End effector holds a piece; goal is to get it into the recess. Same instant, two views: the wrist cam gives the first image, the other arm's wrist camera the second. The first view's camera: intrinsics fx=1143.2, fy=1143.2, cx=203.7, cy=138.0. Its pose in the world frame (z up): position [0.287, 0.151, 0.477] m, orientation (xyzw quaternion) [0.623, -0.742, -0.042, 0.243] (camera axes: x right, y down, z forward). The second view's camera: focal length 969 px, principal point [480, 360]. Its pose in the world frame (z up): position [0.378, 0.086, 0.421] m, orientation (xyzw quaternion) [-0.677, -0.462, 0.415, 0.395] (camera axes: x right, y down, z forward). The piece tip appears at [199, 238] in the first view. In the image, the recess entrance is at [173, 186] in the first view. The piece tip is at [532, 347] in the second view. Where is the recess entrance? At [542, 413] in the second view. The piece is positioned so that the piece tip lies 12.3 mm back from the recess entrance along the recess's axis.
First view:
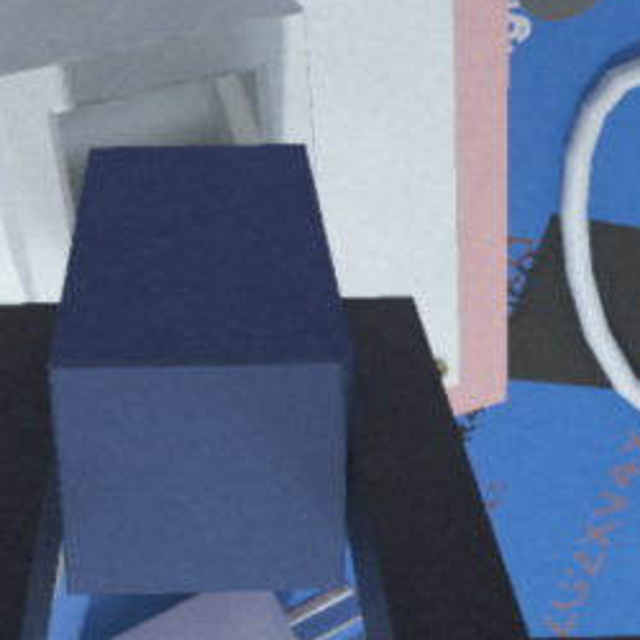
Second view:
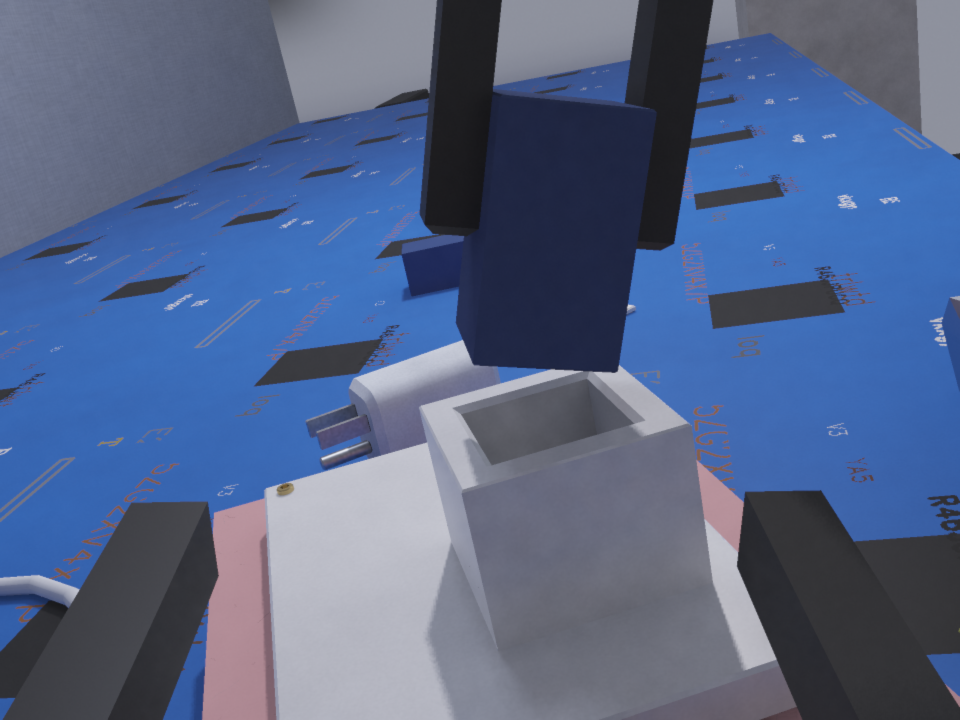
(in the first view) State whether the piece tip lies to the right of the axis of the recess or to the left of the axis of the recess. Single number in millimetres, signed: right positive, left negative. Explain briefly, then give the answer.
Tip at [199, 238], recess at [173, 186]
Gap along the axis ≈ 12.3 mm
Pushed straight in, it lands at [169, 196]
Its miss has a component of 3.5 px left
Scale that way ≈ 7.59 px/mm
Offset = 3.5 / 7.59 = 0.5 mm
=> -0.5
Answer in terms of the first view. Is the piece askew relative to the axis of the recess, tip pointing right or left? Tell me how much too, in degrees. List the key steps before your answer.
Tip at [199, 238]
30 mm back along its center line: [202, 391]
If it were straight, that would be at [295, 377]
The difference has a component of 90.1 px left
At about 10.1 px/mm, that's 90.1 / 10.1 = 8.9 mm
Its rear end leans asin(8.9 / 30) = 17° that way, so its tip points right
=> Right, 17°
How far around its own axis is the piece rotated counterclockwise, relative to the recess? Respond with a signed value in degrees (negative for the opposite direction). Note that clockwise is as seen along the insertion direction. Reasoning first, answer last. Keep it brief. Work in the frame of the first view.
Across its tip, its midline runs from [95, 240] to [303, 236]
Matched to the recess, that would run from [96, 249] to [302, 228]
So it's rolled about 5° clockwise
=> -5
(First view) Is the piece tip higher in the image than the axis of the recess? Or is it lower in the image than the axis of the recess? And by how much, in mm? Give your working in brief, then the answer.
Tip at [199, 238], recess at [173, 186]
Gap along the axis ≈ 12.3 mm
Pushed straight in, it lands at [169, 196]
Its miss has a component of 8.7 px toward the bottom of the picture
Scale that way ≈ 7.1 px/mm
Offset = 8.7 / 7.1 = 1.2 mm
=> Lower, 1.2 mm
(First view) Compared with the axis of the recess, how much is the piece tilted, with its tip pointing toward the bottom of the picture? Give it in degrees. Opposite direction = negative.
-1
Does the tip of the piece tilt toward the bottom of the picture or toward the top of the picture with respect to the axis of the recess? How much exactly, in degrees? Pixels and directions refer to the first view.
Up, 1°
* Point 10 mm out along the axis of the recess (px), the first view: [197, 220]
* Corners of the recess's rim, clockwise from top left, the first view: [58, 116], [258, 72], [275, 249], [90, 298]
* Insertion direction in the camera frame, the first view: [-0.31, -0.37, 0.88]
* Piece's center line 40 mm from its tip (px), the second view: [560, 116]
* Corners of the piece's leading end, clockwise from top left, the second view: [455, 324], [582, 332], [617, 373], [472, 366]
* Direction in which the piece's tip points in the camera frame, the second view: [-0.10, 0.95, 0.30]
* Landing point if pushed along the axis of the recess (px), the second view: [544, 410]
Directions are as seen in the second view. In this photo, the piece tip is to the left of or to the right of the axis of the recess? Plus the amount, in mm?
Right, 0.3 mm
